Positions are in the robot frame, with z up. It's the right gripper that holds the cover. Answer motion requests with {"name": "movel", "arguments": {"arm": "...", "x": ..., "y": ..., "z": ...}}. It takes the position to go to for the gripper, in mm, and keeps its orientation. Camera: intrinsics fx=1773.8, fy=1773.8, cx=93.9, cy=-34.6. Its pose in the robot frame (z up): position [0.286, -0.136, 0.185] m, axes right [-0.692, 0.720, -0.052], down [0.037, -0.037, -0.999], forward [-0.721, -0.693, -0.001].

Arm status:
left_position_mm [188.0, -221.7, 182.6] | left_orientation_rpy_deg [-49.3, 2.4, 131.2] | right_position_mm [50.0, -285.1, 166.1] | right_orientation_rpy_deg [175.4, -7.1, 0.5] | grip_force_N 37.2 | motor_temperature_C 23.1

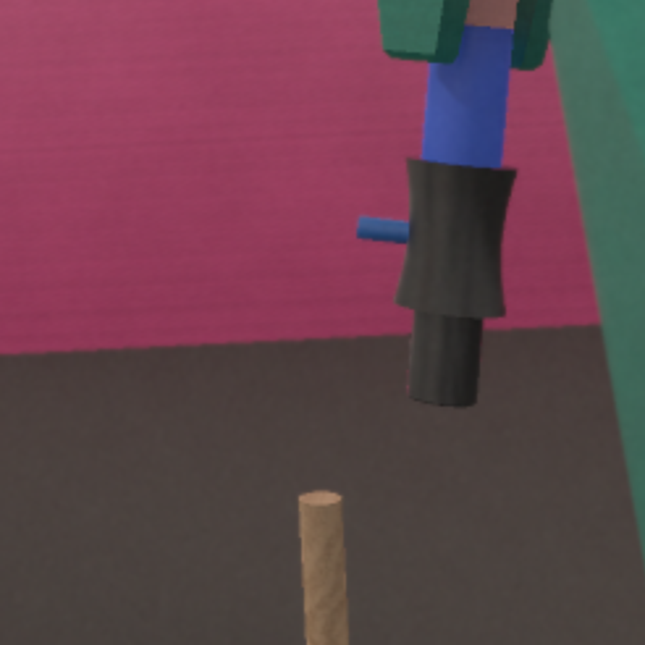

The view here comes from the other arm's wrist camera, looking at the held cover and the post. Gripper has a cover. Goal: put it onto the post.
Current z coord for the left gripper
182.6 mm

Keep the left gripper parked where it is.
{"name": "movel", "arguments": {"arm": "left", "x": 188.0, "y": -221.7, "z": 182.6}}
